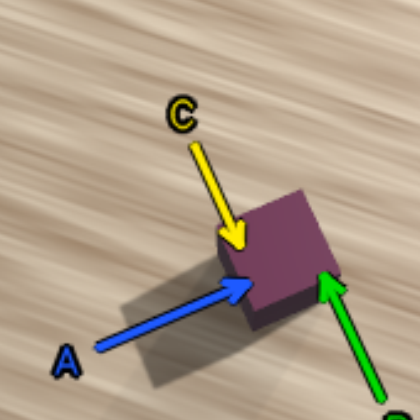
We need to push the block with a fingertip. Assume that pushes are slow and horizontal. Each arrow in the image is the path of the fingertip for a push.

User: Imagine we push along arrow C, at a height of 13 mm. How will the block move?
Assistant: It slides, and turns counterclockwise by about 25° (seen from above).
